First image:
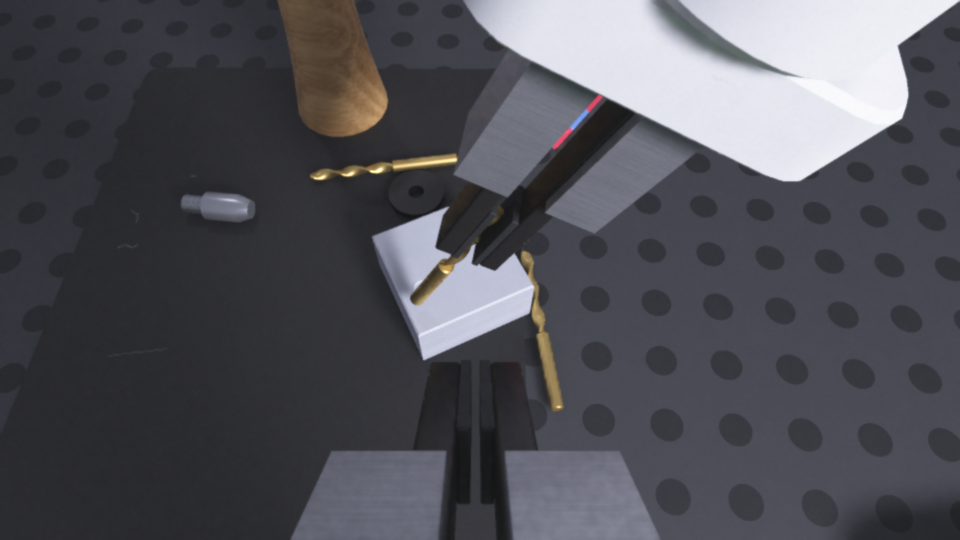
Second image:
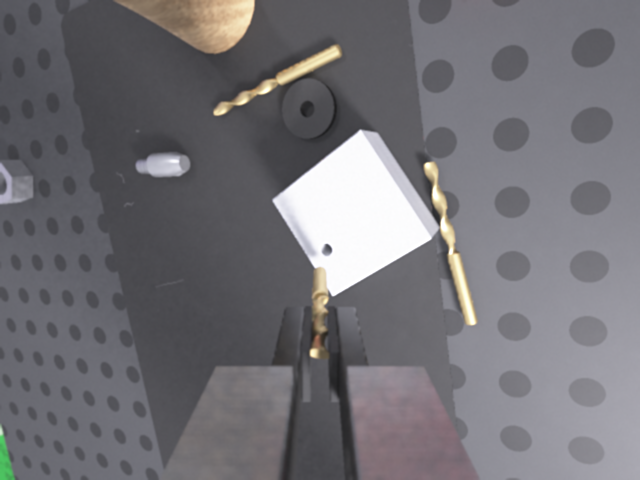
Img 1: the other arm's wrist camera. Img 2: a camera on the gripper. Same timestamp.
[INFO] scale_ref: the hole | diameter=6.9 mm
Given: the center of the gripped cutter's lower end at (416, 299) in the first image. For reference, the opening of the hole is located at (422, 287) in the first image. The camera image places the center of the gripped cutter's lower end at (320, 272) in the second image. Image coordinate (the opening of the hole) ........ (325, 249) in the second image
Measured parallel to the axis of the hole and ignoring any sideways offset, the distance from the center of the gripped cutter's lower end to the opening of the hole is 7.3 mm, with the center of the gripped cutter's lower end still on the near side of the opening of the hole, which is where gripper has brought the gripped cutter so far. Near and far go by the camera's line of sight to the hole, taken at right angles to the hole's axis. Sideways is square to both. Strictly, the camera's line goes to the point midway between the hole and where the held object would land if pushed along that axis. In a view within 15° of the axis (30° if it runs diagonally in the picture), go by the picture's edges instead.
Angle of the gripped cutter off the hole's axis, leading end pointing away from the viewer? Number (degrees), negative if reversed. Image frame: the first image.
+9

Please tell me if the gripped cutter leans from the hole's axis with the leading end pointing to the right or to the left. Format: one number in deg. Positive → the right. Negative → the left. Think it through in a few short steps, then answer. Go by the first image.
Leading end at (416, 299)
30 mm back along its center line: (439, 273)
If it were straight, that would be at (410, 266)
The difference has a component of 27.7 px to the right
At about 2.45 px/mm, that's 27.7 / 2.45 = 11.3 mm
Its back end leans asin(11.3 / 30) = 22° that way, so its leading end points to the left
=> -22

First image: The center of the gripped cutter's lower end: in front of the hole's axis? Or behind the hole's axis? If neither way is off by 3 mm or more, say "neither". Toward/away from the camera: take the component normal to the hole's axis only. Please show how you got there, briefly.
The first image: leading end at (416, 299), hole at (422, 287)
The second image: leading end at (320, 272), hole at (325, 249)
Let g be the gap along the axis, d the offset away from the first image's camera, and s the offset to the right in the first image
s ≈ -3.7 mm
In the first image it looks -4.8 mm out along the axis: 0.47 g + 0.88 d + 0.01 s = -4.8
In the second image it looks 7.9 mm out along the axis: 0.44 g - 0.15 d - 0.88 s = 7.9
Solving: g = 7.4 mm, d = -9.3 mm
=> In front
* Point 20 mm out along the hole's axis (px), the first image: (419, 266)
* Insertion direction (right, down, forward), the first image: [0.00, 0.50, 0.87]
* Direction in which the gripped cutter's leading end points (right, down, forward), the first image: [-0.40, 0.41, 0.82]
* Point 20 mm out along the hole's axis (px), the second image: (309, 258)
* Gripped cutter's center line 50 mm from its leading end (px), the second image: (320, 308)
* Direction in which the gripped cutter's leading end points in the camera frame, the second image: [0.00, -0.20, 0.98]
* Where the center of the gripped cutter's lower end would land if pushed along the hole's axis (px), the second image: (325, 268)
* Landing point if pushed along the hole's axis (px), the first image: (417, 306)

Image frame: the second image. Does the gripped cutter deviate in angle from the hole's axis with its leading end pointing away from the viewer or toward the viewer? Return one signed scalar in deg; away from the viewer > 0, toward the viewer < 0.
+20

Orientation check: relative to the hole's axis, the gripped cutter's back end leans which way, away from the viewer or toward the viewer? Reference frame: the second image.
Toward
